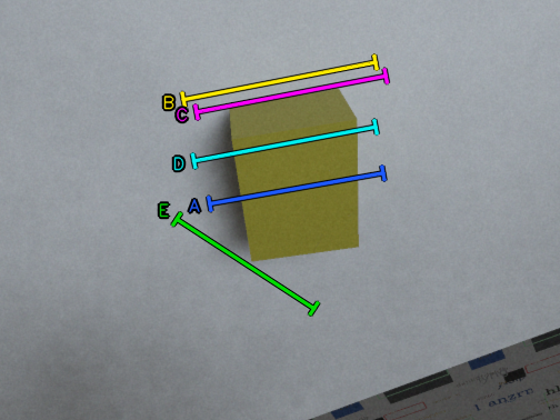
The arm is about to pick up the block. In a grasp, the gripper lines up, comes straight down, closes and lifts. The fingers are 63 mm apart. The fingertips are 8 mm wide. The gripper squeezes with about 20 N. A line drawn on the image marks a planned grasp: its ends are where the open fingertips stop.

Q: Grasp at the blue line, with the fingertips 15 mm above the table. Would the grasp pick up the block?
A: Yes.
